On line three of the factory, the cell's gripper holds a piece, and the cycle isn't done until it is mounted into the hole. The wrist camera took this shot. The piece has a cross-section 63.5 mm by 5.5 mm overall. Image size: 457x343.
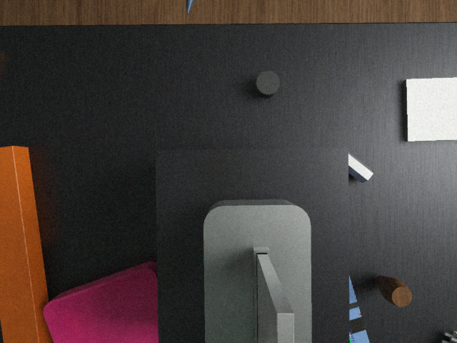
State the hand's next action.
It's lined up and straight, so push it straight in.

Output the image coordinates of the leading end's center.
[262, 312]

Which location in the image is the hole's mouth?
[262, 311]

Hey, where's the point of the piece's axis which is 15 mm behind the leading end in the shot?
[266, 328]

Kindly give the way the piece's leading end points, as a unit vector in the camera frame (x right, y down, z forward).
[0.00, -0.02, 1.00]

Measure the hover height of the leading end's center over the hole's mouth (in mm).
1.5

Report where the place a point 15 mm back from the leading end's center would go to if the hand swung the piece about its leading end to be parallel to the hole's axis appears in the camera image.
[266, 328]

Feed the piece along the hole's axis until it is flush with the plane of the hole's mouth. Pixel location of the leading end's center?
[262, 311]

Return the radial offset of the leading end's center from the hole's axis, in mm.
0.1
